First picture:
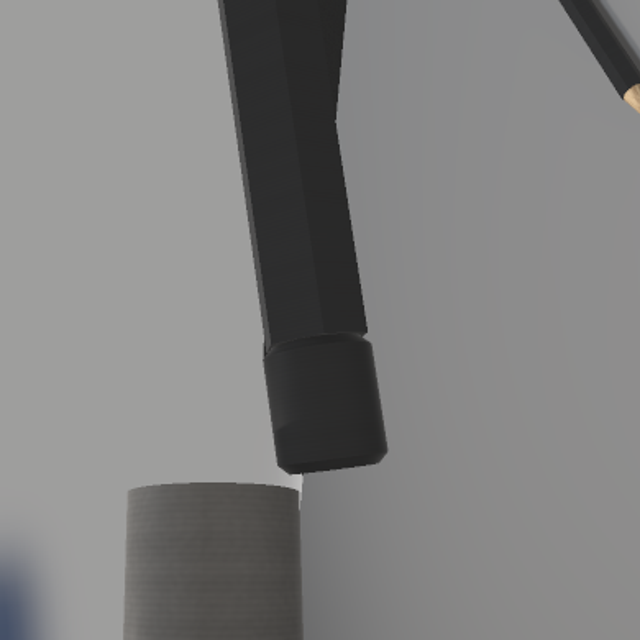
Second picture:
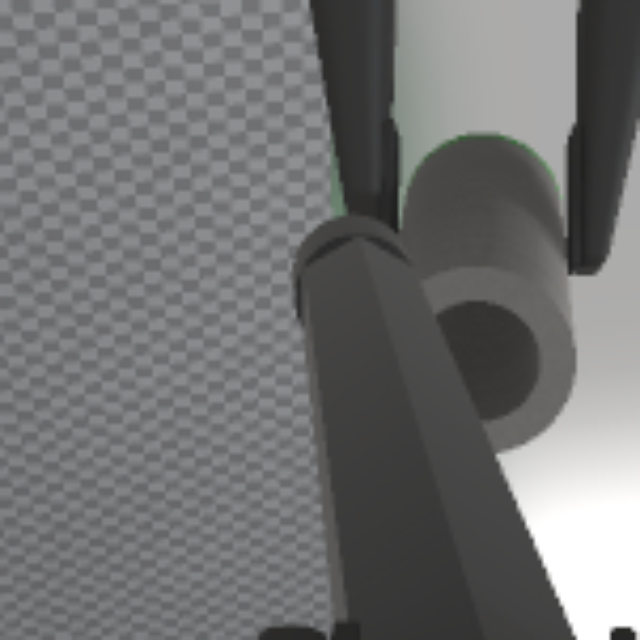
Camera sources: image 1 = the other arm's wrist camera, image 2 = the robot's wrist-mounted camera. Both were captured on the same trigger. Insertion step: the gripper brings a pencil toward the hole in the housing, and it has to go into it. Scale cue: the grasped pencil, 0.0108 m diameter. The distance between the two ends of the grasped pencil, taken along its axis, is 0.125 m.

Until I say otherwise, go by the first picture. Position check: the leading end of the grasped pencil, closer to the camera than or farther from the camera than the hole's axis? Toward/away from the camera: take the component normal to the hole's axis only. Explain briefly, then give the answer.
The first picture: leading end at (333, 468), hole at (213, 493)
The second picture: leading end at (350, 271), hole at (476, 362)
Let g be the gap along the axis, d the offset away from the first picture's camera, and s the offset to the right in the first picture
s ≈ 12.3 mm
In the first picture it looks 2.3 mm out along the axis: 0.99 g - 0.11 d + 0.01 s = 2.3
In the second picture it looks -7.6 mm out along the axis: 0.37 g + 0.93 d - 0.05 s = -7.6
Solving: g = 1.3 mm, d = -8.0 mm
So: Closer
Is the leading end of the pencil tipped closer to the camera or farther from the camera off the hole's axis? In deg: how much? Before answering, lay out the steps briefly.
Leading end at (333, 468)
30 mm back along its center line: (290, 173)
If it were straight, that would be at (322, 190)
The difference has a component of 23.6 px closer to the camera
At about 5.08 px/mm, that's 23.6 / 5.08 = 4.6 mm
Its rear end leans asin(4.6 / 30) = 9° that way, so its leading end points farther from the camera
So: Farther, 9°
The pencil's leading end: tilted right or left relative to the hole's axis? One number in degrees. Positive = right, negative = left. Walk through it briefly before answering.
Leading end at (333, 468)
30 mm back along its center line: (290, 173)
If it were straight, that would be at (322, 190)
The difference has a component of 33.9 px left
At about 9.67 px/mm, that's 33.9 / 9.67 = 3.5 mm
Its rear end leans asin(3.5 / 30) = 7° that way, so its leading end points right
So: 7
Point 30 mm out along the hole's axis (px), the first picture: (213, 239)
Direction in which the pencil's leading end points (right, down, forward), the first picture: [0.13, 0.99, -0.10]
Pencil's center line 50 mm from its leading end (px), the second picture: (388, 416)
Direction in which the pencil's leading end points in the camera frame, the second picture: [-0.12, -0.03, 0.99]
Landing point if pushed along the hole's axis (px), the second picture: (352, 266)
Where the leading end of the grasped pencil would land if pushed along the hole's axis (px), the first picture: (334, 482)
